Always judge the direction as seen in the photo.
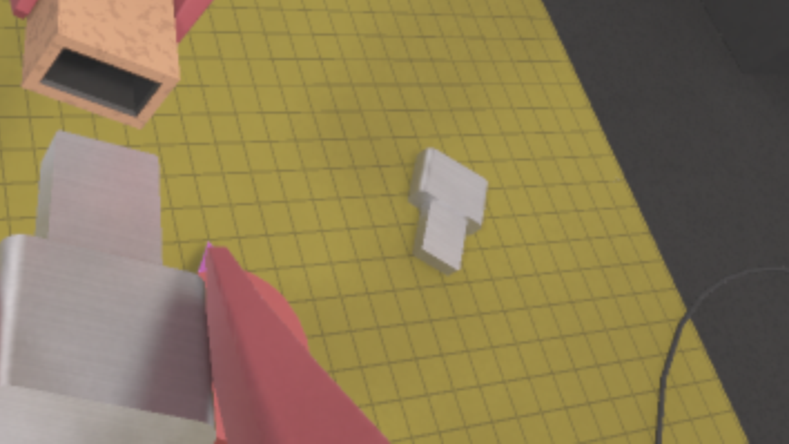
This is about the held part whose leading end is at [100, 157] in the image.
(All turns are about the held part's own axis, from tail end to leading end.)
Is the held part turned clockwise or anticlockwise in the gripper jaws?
clockwise
